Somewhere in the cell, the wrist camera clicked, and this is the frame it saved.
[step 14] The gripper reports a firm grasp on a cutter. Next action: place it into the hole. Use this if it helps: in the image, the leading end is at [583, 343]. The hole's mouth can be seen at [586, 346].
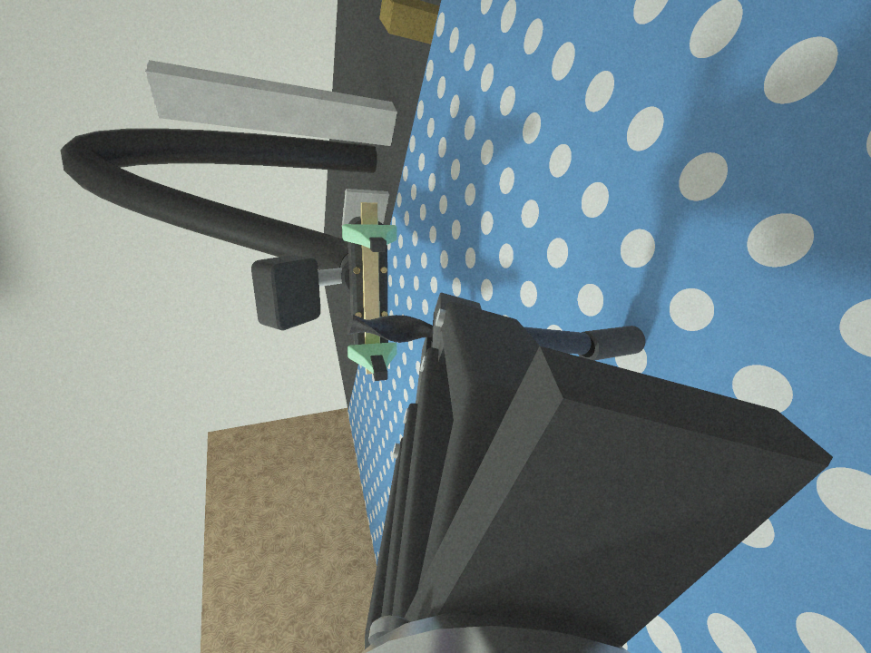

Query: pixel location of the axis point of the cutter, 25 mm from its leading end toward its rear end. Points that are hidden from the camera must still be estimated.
[541, 340]
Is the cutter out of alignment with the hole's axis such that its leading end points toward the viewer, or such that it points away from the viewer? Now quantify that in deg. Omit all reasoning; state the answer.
2° away
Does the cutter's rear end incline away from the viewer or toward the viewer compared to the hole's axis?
Toward
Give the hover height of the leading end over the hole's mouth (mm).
2
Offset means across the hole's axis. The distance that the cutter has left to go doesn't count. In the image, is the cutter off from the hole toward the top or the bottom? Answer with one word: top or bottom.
top
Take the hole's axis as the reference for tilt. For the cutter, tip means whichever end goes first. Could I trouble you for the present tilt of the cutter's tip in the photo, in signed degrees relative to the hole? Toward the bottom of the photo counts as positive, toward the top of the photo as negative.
+9°
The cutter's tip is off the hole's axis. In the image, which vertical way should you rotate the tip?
Up
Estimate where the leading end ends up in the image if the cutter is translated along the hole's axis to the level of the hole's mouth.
[587, 343]
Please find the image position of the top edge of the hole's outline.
[583, 335]
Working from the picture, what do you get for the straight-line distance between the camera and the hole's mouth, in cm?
18.5 cm
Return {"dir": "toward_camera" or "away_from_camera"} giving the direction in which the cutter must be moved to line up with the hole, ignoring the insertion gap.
{"dir": "away_from_camera"}
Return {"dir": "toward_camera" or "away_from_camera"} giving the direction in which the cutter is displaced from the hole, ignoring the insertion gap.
{"dir": "toward_camera"}
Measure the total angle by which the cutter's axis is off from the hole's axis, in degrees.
9
